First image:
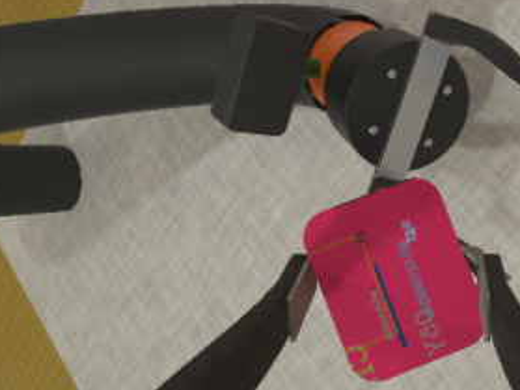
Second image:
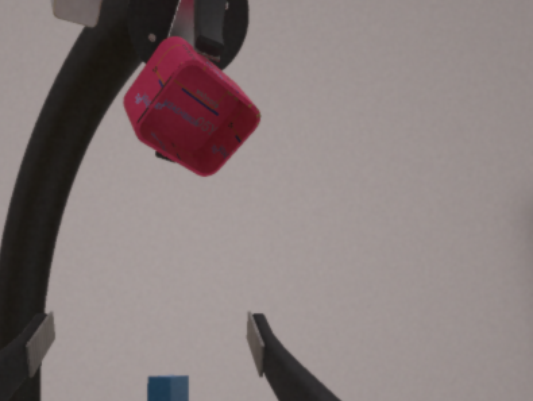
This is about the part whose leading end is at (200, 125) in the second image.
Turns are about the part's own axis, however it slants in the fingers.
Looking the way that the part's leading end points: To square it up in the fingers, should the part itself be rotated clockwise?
Yes
